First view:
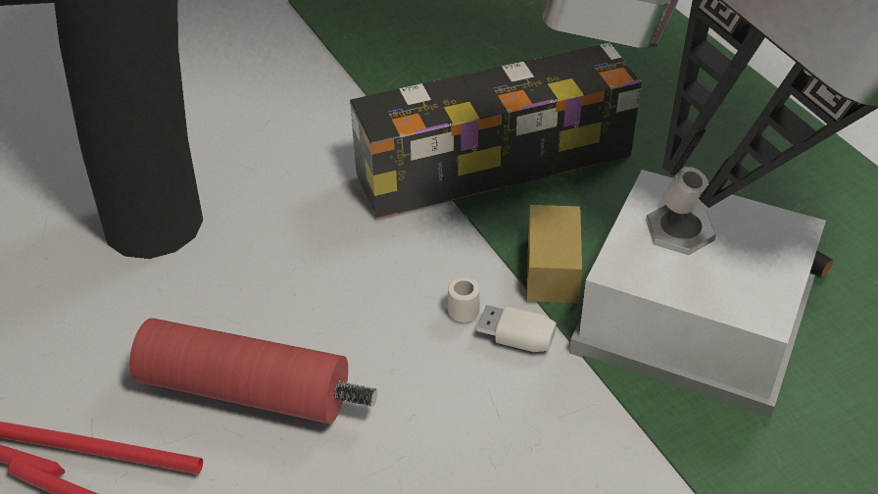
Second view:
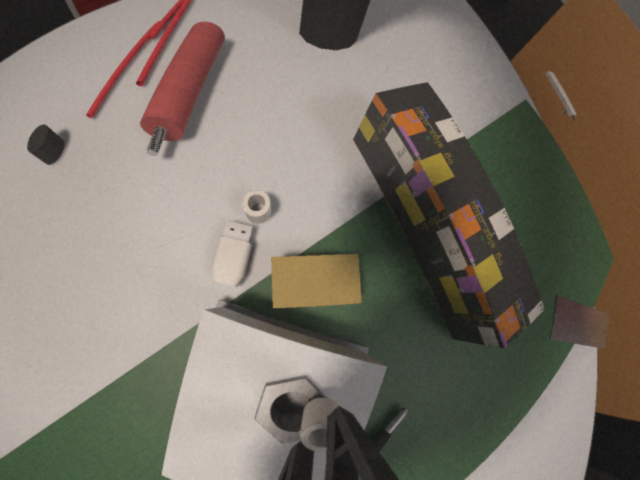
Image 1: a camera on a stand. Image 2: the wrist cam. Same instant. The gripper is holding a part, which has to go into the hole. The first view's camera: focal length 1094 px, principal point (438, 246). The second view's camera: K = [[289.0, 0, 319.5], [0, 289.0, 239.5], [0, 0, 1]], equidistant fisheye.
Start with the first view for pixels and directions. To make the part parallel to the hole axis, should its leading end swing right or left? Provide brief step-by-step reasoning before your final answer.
Leading end at (679, 200)
10 mm back along its center line: (688, 186)
If it were straight, that would be at (682, 183)
The difference has a component of 6.4 px right
At about 2.38 px/mm, that's 6.4 / 2.38 = 2.7 mm
Its rear end leans asin(2.7 / 10) = 16° that way, so its leading end points left
Answer: right
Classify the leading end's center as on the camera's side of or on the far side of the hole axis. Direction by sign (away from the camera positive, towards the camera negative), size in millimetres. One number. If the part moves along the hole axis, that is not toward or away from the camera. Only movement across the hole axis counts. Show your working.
The first view: leading end at (679, 200), hole at (681, 224)
The second view: leading end at (323, 412), hole at (293, 412)
Let g be the gap along the axis, d the offset away from the first view's camera, and s the offset to the right in the first view
s ≈ -2.8 mm
In the first view it looks 10.2 mm out along the axis: 0.74 g + 0.68 d = 10.2
In the second view it looks 10.9 mm across the axis (right is positive): 0.97 d - 0.26 s = 10.9
Solving: g = 4.1 mm, d = 10.5 mm
Answer: 10.5
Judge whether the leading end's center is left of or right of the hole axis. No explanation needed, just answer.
left
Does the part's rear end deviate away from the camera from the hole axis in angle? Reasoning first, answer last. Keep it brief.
Leading end at (679, 200)
10 mm back along its center line: (688, 186)
If it were straight, that would be at (682, 183)
The difference has a component of 2.0 px towards the camera
At about 1.53 px/mm, that's 2.0 / 1.53 = 1.3 mm
Its rear end leans asin(1.3 / 10) = 7° that way, so its leading end points away from the camera
Answer: no
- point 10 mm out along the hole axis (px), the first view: (684, 207)
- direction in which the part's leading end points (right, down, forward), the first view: [-0.21, 0.54, 0.82]
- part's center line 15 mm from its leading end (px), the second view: (321, 438)
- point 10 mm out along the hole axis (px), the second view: (294, 423)
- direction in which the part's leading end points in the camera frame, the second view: [0.04, -0.05, 1.00]
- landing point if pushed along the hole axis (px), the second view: (321, 408)
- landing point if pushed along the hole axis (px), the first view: (677, 207)
